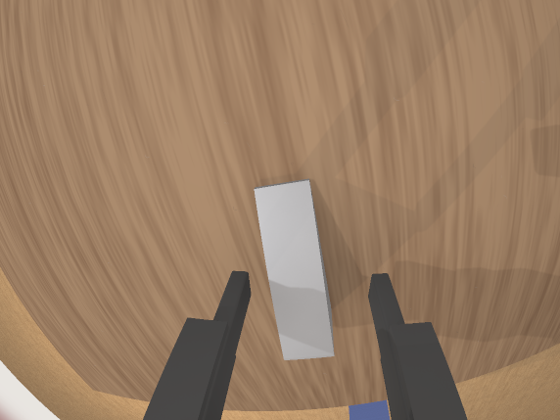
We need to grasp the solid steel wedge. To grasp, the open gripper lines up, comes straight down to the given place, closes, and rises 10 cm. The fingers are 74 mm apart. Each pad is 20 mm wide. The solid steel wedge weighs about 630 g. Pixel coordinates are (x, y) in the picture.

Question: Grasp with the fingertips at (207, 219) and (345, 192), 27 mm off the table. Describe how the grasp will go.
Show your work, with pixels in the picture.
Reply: Way in: clear.
Between the pads: nothing. They close 19 mm short of it.
Answer: The fingers miss it, and close on air.
